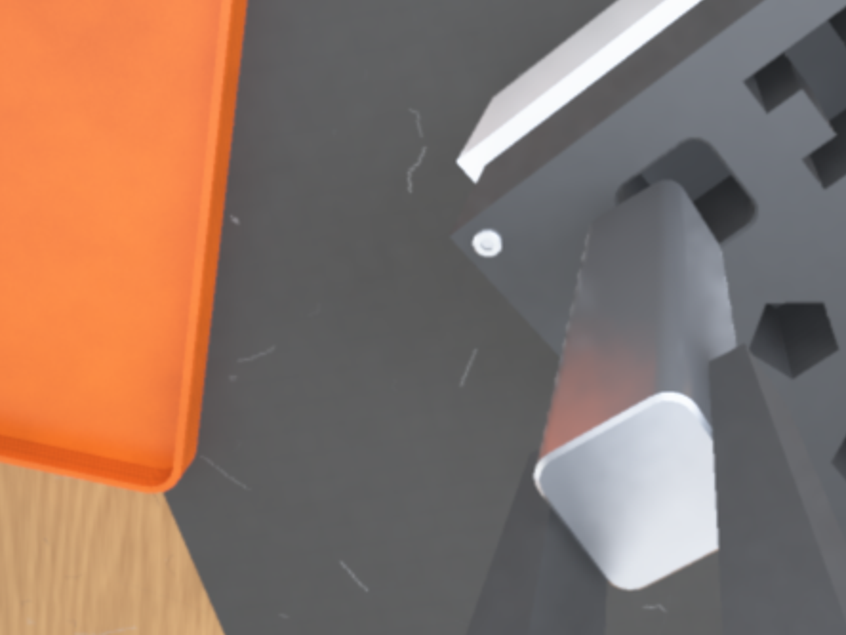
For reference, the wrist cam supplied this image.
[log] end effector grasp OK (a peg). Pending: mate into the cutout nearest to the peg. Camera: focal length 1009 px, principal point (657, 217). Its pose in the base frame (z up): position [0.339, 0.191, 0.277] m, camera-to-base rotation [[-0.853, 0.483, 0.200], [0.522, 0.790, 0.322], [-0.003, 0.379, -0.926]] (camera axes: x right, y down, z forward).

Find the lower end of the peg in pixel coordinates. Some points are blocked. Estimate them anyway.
(655, 243)
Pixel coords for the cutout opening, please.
(686, 205)
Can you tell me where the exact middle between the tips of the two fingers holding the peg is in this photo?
(657, 422)
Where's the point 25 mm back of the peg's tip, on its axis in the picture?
(653, 292)
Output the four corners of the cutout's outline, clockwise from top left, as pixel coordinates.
(610, 196), (698, 132), (763, 215), (676, 275)
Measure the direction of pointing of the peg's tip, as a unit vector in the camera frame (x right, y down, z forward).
[0.01, -0.31, 0.95]
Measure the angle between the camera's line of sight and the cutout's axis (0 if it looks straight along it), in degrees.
22
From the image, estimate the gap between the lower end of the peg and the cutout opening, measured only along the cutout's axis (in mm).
4
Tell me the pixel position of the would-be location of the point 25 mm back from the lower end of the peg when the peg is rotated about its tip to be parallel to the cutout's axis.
(654, 301)
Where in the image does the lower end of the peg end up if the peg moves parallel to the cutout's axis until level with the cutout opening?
(655, 234)
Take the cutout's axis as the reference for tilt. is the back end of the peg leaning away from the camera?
no
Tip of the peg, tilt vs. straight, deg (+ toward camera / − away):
-4°
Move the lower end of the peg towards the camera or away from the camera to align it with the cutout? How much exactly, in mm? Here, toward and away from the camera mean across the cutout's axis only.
6 mm towards
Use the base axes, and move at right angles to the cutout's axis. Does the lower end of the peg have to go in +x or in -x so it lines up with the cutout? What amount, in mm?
8 mm -x
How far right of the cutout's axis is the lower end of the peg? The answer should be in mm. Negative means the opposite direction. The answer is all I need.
-6
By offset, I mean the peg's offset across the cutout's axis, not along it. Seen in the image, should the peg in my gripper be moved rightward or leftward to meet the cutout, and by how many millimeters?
Rightward, 6 mm
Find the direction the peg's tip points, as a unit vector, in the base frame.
[0.03, 0.06, -1.00]
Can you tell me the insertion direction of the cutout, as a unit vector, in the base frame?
[0.00, 0.00, -1.00]
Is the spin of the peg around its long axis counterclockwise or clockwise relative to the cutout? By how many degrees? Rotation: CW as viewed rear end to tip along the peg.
6 degrees clockwise
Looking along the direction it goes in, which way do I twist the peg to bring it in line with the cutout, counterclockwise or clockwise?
Twist it 6° counterclockwise.
